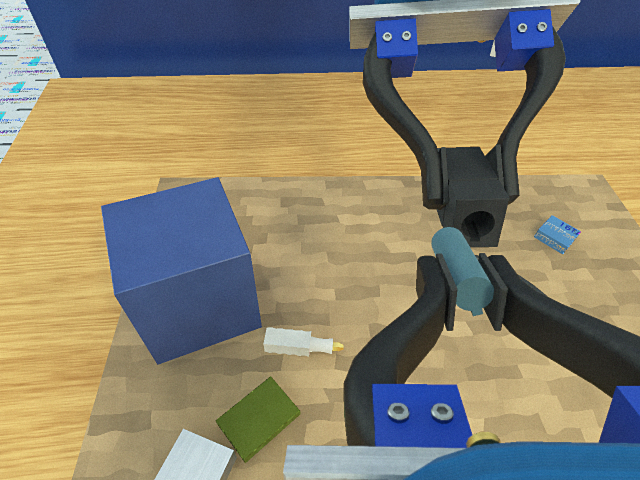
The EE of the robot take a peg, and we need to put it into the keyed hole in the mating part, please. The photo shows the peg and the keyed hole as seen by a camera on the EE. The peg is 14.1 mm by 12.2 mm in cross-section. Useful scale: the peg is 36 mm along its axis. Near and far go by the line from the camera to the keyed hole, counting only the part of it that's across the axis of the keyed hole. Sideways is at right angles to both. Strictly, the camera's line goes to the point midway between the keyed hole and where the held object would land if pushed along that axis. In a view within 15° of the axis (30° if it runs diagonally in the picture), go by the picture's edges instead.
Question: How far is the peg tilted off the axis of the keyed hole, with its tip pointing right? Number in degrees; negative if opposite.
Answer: -5
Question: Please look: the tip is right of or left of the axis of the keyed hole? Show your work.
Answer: Tip at (447, 241), keyed hole at (478, 224)
Gap along the axis ≈ 9.9 mm
Pushed straight in, it lands at (442, 226)
Its miss has a component of 33.8 px left
Scale that way ≈ 2.64 px/mm
Offset = 33.8 / 2.64 = 12.8 mm
Answer: left
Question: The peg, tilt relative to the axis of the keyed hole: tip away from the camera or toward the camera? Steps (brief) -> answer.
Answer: If it were straight, the peg would be seen about 40° from end-on
It's seen about 29° from end-on
Its back end leans 40 - 29 = 11° toward the camera, so its tip points away from the camera
Answer: away
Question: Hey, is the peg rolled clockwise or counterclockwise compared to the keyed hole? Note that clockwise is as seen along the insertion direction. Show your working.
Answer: Across its tip, its midline runs from (431, 246) to (463, 237)
Matched to the keyed hole, that would run from (431, 242) to (463, 241)
So it's rolled about 16° counterclockwise
Answer: counterclockwise
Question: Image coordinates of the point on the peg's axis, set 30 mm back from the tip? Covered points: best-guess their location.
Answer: (468, 283)
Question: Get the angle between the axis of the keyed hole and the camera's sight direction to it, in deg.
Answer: 39°
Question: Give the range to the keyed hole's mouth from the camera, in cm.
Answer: 17.9 cm
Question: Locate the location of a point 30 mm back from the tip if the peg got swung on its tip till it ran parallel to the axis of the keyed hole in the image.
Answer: (465, 298)
